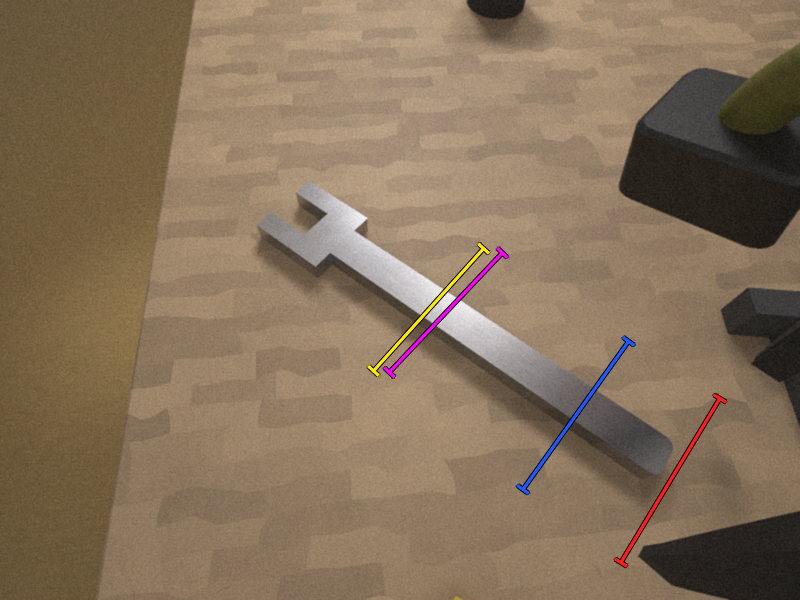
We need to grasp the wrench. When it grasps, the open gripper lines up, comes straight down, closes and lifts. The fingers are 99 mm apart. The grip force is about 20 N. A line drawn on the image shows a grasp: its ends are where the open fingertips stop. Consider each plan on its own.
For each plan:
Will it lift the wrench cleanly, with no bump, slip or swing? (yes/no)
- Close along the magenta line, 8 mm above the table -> yes
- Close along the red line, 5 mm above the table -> no
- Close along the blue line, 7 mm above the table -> no
